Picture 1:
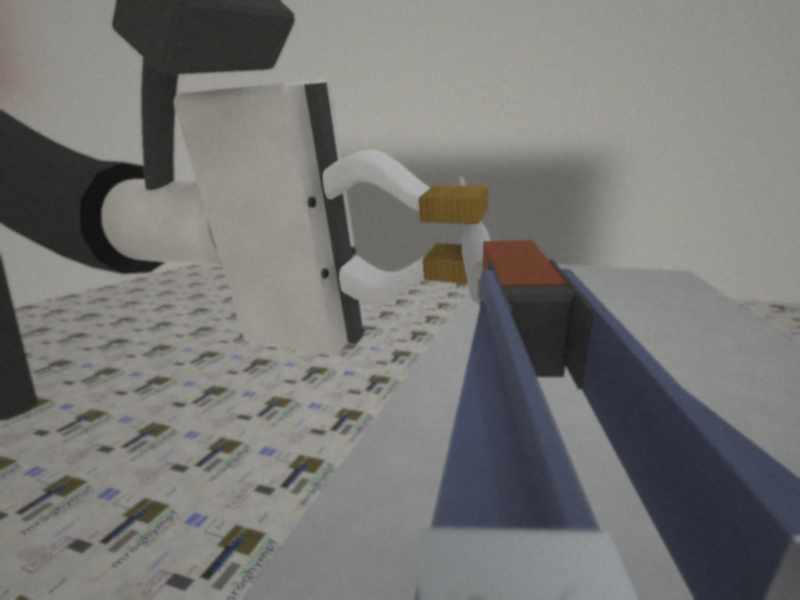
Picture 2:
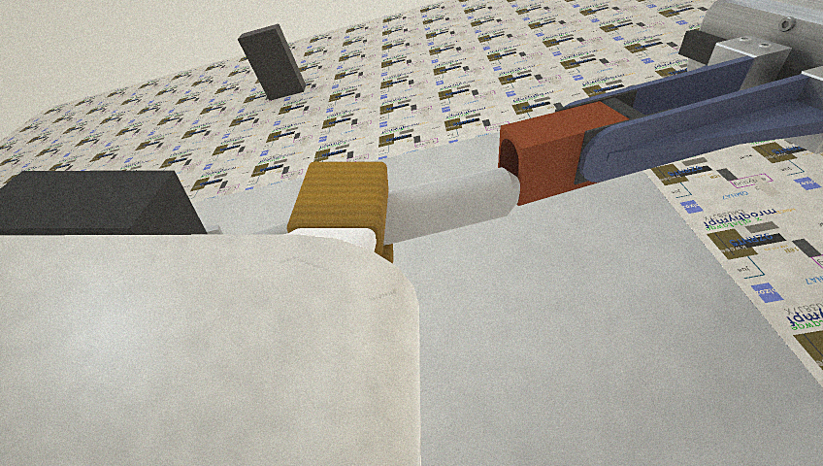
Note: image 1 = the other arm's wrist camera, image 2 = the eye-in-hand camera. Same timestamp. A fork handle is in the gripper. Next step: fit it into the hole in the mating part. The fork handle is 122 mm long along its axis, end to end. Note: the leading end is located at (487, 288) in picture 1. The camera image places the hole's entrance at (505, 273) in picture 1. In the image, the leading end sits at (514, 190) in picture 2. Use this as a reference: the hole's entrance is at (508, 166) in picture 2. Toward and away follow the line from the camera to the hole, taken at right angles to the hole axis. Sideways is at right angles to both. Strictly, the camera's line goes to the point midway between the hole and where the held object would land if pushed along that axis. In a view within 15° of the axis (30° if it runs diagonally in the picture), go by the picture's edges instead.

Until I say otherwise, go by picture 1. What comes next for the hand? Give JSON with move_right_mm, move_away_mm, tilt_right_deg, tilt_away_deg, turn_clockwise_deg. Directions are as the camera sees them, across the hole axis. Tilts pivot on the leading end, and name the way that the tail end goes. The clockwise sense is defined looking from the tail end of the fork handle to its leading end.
{"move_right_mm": 7.0, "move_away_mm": -2.8, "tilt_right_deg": -1, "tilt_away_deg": 4, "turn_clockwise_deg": 0}
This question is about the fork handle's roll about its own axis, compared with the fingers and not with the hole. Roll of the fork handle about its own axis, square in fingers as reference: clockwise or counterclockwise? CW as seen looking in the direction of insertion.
Counterclockwise
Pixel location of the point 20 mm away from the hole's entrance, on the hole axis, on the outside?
(496, 253)
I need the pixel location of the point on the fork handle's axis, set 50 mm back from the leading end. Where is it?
(472, 235)
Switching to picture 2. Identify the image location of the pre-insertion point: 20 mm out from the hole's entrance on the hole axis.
(449, 182)
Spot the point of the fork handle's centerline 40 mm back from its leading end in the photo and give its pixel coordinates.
(390, 217)
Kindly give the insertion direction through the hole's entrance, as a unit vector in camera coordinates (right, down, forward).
[0.94, -0.27, 0.19]
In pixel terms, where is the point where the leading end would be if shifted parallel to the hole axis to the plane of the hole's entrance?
(515, 189)
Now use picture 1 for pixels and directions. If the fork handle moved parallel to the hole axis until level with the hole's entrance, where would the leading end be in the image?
(487, 288)
